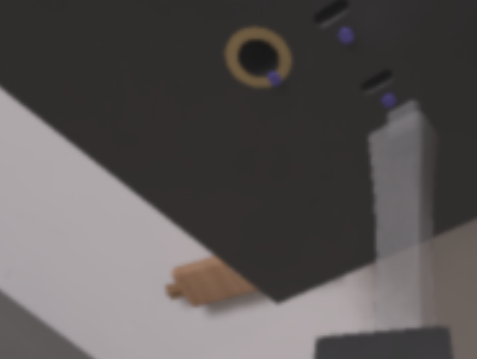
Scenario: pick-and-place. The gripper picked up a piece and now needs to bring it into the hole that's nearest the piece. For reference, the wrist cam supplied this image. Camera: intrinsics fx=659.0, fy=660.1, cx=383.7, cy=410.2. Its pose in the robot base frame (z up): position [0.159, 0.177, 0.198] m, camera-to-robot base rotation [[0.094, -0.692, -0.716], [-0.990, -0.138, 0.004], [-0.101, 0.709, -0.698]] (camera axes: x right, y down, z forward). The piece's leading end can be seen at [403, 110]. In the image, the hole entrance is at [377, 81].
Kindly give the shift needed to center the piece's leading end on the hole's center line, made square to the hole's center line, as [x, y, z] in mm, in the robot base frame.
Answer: [-2.4, 3.1, -0.1]

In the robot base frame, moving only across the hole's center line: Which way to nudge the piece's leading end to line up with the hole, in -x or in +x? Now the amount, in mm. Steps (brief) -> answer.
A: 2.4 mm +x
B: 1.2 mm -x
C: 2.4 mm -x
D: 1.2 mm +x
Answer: Move right ≈ -3.5 mm, along [0.22, -0.97, -0.14]
Move away from the camera ≈ 1.7 mm, along [-0.93, -0.17, -0.33]
x: -3.5 × 0.22 + 1.7 × -0.93 = -2.4 mm
Answer: C

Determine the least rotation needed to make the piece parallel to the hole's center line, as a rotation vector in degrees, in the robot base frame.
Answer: [5, -1, 1]

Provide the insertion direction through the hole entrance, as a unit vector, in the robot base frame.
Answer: [0.29, 0.20, -0.94]

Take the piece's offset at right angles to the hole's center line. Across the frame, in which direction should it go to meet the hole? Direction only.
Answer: left

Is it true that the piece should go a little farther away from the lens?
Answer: Yes

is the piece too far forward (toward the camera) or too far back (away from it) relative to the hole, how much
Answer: too far forward, 1.7 mm

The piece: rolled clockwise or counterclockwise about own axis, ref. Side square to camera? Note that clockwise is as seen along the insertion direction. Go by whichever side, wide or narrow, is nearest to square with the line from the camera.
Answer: Counterclockwise

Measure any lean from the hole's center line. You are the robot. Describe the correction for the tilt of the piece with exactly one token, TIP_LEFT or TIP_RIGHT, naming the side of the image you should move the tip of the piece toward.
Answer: TIP_LEFT

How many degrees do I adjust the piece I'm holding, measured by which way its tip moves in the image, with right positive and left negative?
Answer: -5°

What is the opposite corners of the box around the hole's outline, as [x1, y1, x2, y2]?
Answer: [361, 70, 393, 92]

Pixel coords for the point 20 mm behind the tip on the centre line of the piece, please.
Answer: [403, 207]

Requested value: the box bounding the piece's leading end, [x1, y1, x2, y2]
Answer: [387, 99, 418, 119]

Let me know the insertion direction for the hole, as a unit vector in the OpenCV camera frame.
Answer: [-0.08, -0.89, 0.44]

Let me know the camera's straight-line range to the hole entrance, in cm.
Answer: 11.9 cm

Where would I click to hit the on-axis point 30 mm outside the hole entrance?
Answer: [392, 224]

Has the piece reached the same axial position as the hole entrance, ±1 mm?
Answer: No

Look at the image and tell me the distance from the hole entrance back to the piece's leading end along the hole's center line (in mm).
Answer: 9.4

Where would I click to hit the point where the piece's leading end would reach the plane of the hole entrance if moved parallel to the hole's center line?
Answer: [397, 69]

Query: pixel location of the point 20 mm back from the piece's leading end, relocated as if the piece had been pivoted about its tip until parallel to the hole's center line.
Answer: [416, 209]
